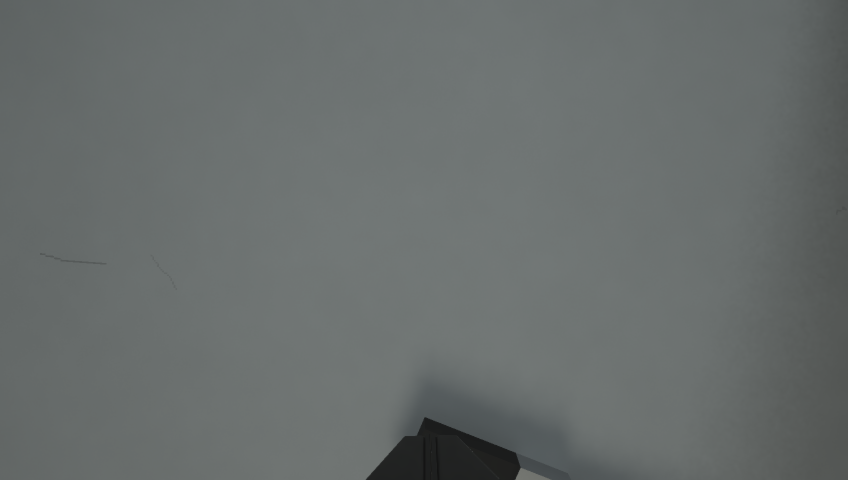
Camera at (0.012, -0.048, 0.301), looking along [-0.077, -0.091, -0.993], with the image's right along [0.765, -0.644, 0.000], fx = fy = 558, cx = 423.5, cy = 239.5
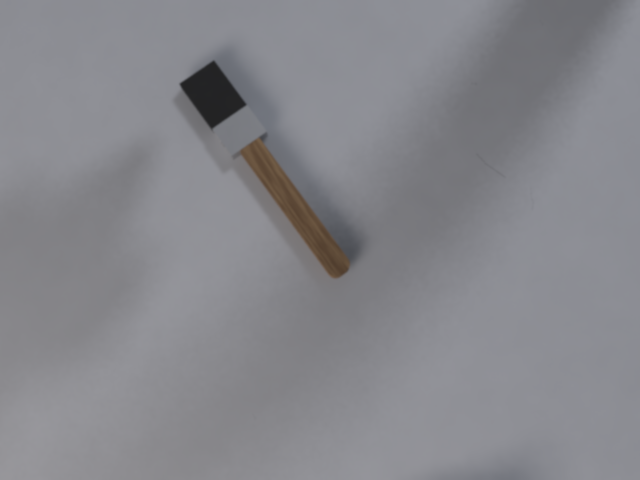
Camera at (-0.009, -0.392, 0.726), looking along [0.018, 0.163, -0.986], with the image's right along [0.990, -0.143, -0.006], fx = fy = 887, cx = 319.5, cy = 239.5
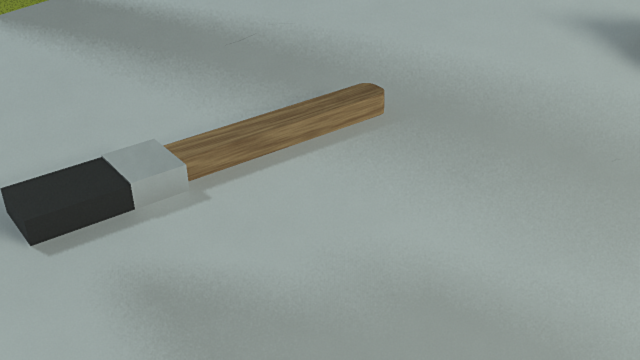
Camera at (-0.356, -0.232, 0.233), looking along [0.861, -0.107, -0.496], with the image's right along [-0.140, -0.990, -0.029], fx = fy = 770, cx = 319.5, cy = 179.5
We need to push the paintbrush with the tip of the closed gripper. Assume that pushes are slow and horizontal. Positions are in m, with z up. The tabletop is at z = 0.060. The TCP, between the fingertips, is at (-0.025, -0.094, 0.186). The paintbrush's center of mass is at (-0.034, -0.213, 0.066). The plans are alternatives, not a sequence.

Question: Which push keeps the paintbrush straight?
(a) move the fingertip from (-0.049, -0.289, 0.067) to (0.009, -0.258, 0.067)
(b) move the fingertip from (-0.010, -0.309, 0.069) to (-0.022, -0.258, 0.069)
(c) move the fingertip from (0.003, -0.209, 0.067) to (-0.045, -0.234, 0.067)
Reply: (b)

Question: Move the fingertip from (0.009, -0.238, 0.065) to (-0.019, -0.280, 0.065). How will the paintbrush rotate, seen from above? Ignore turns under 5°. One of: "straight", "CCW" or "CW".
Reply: CW

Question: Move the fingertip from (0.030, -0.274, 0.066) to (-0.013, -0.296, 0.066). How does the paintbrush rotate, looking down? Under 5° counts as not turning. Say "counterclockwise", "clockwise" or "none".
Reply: clockwise

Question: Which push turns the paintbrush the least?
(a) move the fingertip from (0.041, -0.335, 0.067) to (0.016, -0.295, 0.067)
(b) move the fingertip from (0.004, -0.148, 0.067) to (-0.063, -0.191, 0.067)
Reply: (a)
